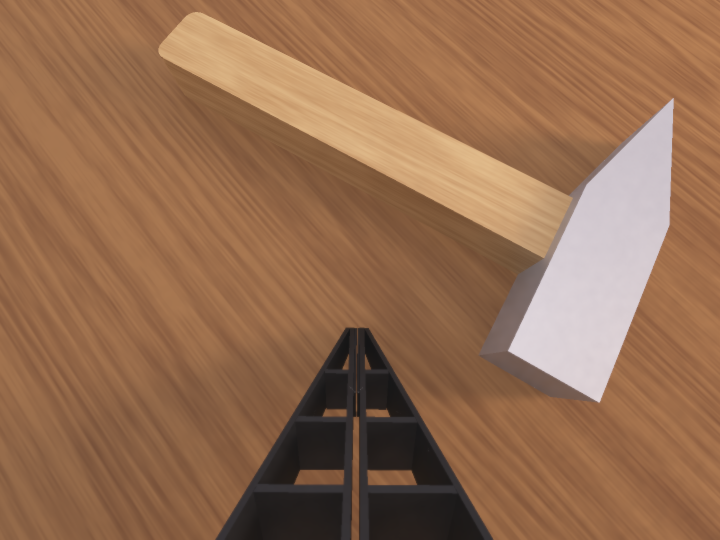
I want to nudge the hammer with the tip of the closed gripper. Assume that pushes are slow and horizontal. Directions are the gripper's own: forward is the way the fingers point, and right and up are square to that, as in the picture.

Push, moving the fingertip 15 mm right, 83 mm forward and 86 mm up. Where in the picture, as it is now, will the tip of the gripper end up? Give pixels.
(395, 58)

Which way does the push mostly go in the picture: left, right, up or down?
up

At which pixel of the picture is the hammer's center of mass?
(559, 250)

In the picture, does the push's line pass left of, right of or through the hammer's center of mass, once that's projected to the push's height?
Left of it

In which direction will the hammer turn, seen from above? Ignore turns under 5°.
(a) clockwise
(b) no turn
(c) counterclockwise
a
